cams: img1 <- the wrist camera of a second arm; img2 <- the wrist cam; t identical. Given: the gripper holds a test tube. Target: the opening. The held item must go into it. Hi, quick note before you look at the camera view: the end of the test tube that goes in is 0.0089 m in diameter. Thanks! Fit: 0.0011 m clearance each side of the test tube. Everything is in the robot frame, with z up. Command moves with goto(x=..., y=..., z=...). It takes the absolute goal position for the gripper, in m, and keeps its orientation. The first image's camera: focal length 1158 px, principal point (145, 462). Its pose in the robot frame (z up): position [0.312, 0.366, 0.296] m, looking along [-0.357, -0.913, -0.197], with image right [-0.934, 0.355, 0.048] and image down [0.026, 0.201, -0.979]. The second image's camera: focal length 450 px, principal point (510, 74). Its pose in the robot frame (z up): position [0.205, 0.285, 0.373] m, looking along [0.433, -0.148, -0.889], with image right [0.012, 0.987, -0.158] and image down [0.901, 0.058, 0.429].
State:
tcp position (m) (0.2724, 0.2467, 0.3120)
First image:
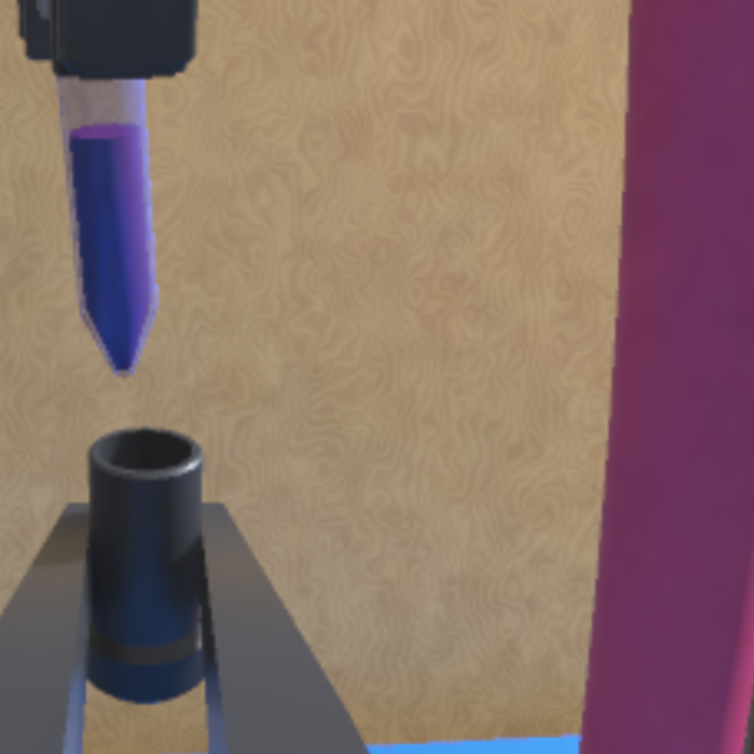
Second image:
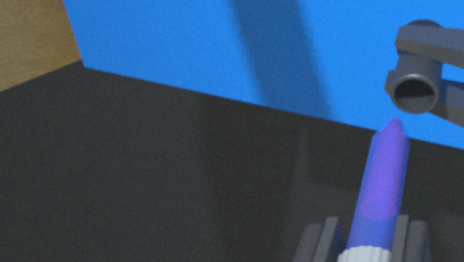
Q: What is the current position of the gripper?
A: (0.2724, 0.2467, 0.3120)
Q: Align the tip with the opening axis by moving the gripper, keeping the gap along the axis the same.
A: goto(x=0.2712, y=0.2509, z=0.3112)
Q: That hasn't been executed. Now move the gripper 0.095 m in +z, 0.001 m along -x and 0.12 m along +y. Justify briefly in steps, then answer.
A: Now at (0.2724, 0.2467, 0.3120)
Move by (-0.0010, 0.1200, 0.0950)
x: 0.2724 - 0.0010 = 0.2714
y: 0.2467 + 0.1200 = 0.3667
z: 0.3120 + 0.0950 = 0.4070
Answer: goto(x=0.2714, y=0.3667, z=0.4070)
